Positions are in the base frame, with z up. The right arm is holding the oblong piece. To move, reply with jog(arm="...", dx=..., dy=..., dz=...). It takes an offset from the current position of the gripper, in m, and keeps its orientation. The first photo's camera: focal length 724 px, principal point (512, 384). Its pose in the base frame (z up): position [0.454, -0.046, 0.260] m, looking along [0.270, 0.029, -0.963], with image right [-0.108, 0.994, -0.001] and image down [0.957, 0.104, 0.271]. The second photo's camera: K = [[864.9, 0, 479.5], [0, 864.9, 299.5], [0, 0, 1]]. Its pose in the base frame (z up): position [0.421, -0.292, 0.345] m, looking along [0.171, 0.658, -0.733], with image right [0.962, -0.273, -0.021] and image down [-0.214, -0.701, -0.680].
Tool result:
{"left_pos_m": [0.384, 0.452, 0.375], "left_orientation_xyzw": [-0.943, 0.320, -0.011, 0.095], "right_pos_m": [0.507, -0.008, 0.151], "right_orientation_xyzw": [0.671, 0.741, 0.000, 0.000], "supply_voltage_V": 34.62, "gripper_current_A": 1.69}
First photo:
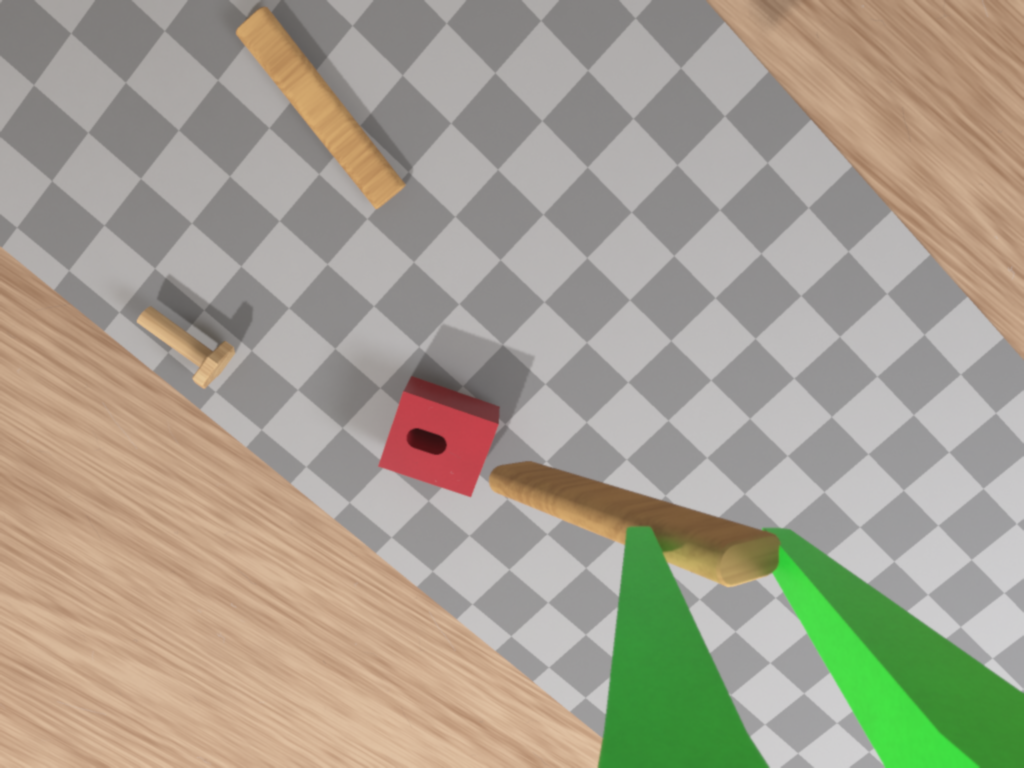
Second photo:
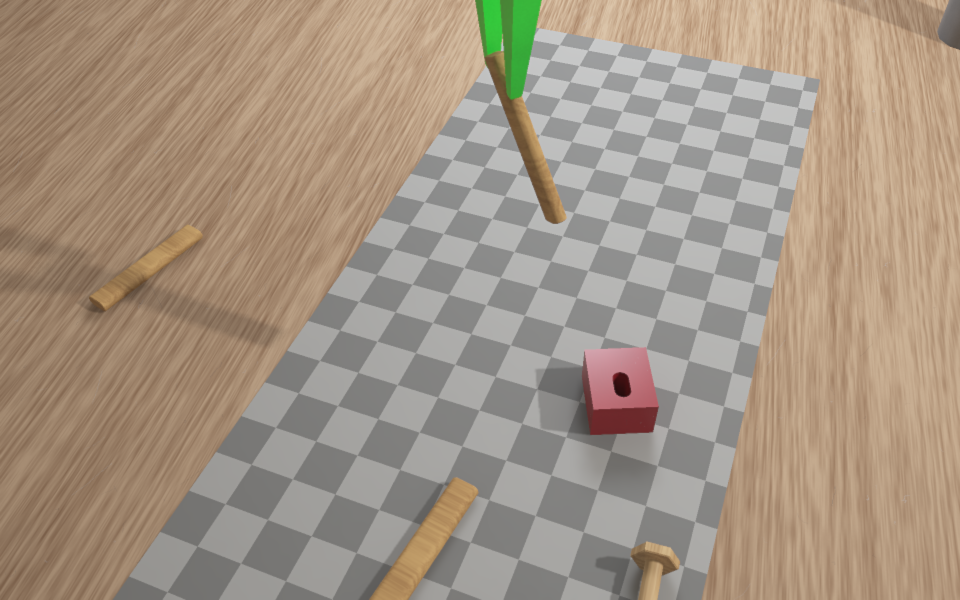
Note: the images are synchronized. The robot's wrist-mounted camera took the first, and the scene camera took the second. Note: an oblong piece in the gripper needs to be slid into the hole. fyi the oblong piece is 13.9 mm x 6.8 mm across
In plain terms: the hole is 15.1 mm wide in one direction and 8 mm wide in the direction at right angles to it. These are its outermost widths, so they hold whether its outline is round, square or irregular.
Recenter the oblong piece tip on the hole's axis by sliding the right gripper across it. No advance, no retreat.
jog(arm="right", dx=0.027, dy=-0.029, dz=0.000)
